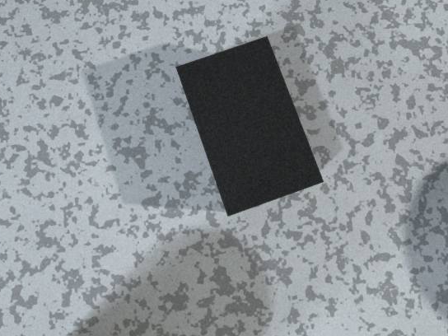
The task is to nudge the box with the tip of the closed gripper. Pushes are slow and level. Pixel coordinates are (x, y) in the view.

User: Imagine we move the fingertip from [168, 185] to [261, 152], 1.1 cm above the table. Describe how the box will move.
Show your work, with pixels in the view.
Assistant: In the view, it goes mostly right.
The center of mass is at [245, 129].
The push's line passes below the center of mass.
Pushing right, below the center of mass, turns it counterclockwise.
Answer: It slides, and turns counterclockwise by about 35° (seen from above).
